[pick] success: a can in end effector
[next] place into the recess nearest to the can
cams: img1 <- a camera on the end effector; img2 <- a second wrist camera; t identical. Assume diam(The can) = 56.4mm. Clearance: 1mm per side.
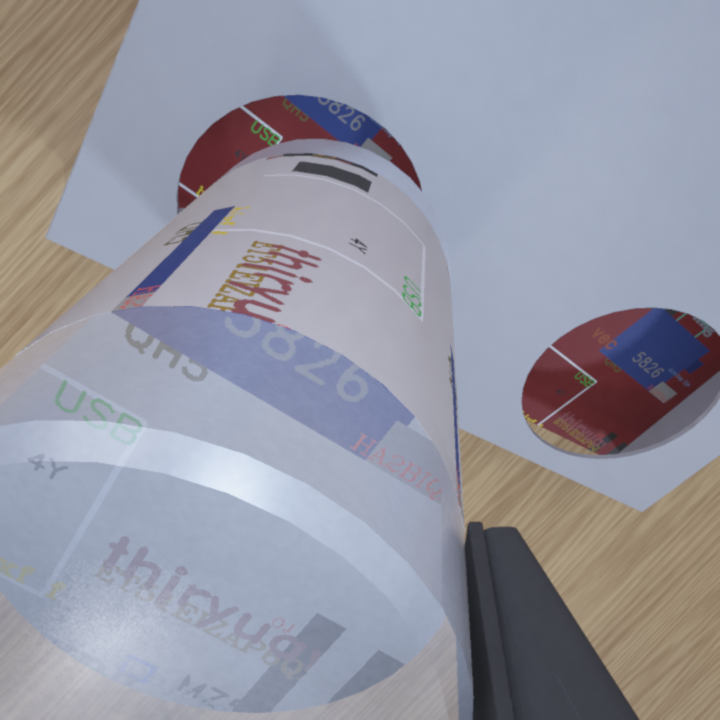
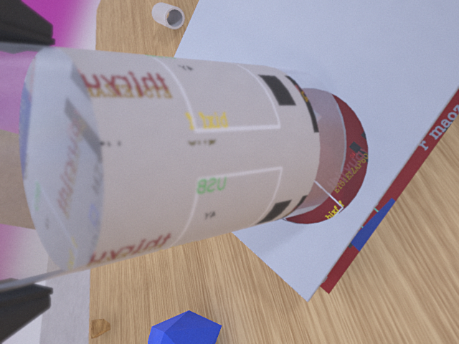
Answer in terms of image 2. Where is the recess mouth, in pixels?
(300, 156)
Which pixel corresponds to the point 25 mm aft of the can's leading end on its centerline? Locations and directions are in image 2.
(240, 146)
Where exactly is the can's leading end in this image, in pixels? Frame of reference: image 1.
(320, 268)
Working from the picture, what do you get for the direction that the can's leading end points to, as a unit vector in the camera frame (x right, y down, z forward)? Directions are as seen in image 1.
[0.09, -0.45, 0.89]
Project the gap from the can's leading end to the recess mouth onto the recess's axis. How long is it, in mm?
17.9 mm
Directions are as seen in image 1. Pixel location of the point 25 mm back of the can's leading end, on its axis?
(302, 313)
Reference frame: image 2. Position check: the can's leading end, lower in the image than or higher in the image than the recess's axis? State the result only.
higher
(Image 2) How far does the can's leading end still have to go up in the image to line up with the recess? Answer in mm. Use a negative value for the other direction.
-5.2
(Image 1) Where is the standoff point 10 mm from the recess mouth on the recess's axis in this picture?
(299, 239)
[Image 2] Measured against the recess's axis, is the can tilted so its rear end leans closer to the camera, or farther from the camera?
farther
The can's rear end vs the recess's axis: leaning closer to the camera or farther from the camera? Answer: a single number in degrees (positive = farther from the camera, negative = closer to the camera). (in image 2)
13
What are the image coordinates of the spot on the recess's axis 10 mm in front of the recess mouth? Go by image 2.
(289, 155)
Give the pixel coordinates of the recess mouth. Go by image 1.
(301, 217)
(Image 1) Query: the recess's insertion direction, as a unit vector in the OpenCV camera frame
[-0.01, -0.64, 0.77]
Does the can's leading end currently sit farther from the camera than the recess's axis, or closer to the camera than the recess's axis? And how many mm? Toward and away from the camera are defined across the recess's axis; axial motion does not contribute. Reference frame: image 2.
2.4 mm closer
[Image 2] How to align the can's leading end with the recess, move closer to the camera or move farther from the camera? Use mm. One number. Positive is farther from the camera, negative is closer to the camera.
2.4
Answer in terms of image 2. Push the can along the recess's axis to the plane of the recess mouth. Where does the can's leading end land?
(306, 144)
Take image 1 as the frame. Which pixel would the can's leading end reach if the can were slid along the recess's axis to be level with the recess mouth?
(322, 228)
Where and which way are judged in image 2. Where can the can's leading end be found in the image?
(286, 142)
